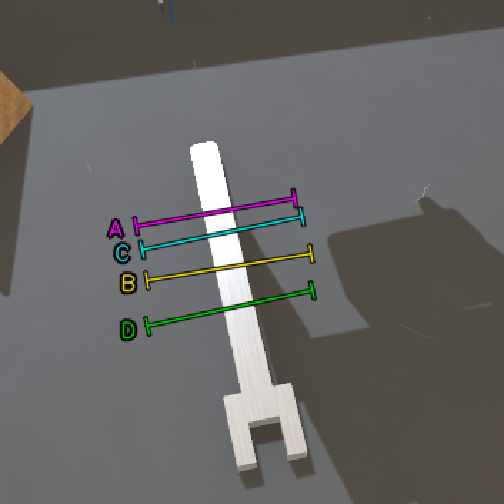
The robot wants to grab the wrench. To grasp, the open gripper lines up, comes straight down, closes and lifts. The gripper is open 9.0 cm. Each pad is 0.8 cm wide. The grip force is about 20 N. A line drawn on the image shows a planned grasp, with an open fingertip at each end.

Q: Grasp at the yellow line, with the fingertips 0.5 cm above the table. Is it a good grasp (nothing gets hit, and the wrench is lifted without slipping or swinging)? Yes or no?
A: Yes
